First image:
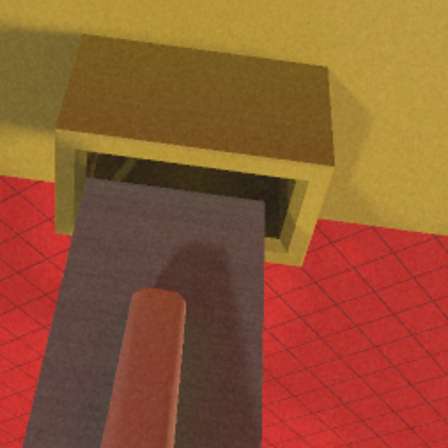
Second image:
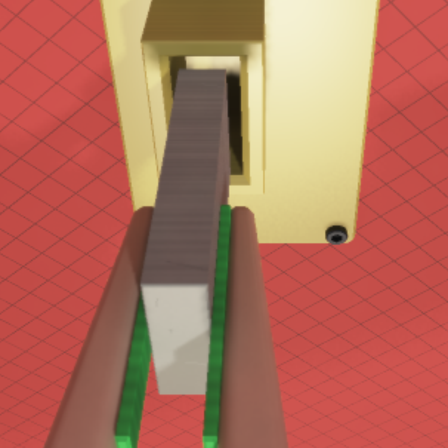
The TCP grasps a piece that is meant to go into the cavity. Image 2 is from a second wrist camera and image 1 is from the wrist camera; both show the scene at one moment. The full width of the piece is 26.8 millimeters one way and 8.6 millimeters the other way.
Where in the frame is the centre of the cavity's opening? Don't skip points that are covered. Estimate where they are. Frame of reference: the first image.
(185, 203)
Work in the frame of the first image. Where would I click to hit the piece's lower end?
(172, 208)
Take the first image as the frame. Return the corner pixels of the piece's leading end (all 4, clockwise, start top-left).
(86, 176), (265, 200), (255, 238), (85, 215)
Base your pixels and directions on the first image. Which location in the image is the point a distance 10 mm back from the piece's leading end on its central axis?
(166, 257)
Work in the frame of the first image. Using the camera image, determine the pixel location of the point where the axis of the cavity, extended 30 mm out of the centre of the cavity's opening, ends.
(167, 370)
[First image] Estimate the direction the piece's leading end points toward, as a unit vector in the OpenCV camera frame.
[0.10, -0.70, 0.71]
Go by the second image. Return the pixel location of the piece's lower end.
(206, 122)
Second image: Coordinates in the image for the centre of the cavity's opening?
(207, 124)
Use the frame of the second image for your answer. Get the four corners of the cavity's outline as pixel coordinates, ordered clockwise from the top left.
(167, 61), (239, 61), (242, 180), (179, 180)
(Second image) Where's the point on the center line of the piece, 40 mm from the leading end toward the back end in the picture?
(184, 315)
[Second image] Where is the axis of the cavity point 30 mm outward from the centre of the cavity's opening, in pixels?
(193, 256)
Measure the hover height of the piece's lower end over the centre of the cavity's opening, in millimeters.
1 mm
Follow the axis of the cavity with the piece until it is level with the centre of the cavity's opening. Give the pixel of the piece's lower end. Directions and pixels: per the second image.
(206, 117)
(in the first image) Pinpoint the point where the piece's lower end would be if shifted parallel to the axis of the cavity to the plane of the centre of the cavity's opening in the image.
(173, 202)
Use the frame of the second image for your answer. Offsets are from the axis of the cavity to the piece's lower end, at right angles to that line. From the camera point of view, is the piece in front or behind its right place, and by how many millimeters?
In front, 2 mm
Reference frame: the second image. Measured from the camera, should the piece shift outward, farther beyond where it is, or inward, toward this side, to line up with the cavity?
Outward
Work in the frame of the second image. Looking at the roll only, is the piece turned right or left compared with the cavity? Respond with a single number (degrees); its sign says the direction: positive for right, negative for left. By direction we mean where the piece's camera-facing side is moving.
0
